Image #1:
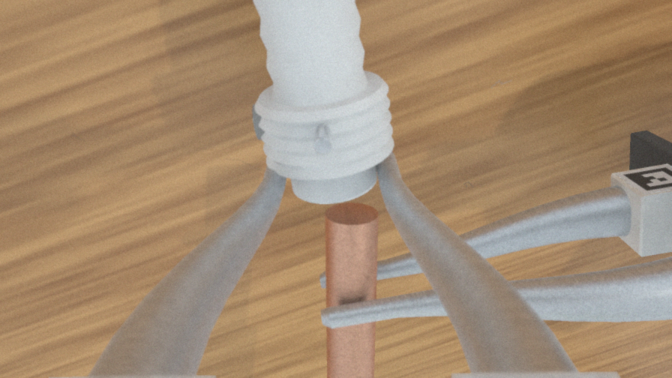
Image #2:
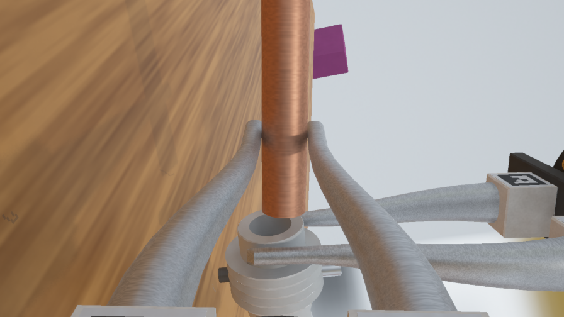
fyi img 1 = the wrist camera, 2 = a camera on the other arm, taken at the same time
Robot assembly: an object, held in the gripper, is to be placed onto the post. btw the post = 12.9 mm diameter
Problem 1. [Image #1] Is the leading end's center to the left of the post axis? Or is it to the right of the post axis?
Left
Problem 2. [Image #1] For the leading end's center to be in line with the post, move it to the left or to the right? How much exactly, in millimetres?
Right, 4.1 mm
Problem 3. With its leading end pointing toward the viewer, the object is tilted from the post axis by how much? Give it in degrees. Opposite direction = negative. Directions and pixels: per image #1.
-6.0
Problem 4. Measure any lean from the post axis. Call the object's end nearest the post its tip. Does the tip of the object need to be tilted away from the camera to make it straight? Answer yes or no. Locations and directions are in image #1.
no
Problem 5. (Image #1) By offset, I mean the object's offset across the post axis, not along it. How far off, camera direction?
3.8 mm too far from the camera.
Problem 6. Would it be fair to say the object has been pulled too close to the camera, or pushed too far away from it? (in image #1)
pushed
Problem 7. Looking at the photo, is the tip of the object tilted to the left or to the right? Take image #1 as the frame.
To the right.
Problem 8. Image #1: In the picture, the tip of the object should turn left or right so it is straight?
left
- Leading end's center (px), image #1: (334, 182)
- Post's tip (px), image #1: (351, 213)
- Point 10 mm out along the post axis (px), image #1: (351, 174)
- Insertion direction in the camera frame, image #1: [0.00, 0.93, 0.38]
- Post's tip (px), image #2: (283, 209)
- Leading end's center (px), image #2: (270, 224)
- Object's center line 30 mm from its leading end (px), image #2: (279, 302)
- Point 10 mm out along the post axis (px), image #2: (283, 240)
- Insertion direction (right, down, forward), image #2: [0.01, -0.96, -0.27]
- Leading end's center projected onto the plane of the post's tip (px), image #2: (270, 205)
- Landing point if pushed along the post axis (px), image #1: (335, 206)
